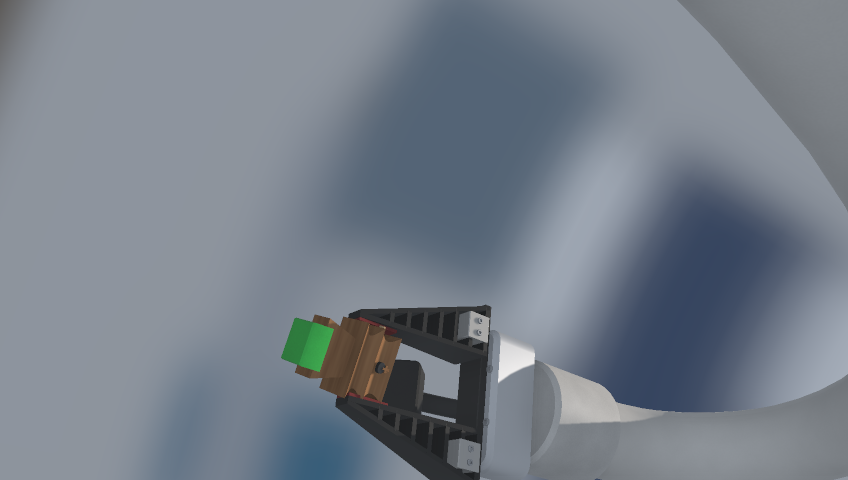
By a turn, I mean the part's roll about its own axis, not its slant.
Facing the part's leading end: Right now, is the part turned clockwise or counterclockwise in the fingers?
clockwise
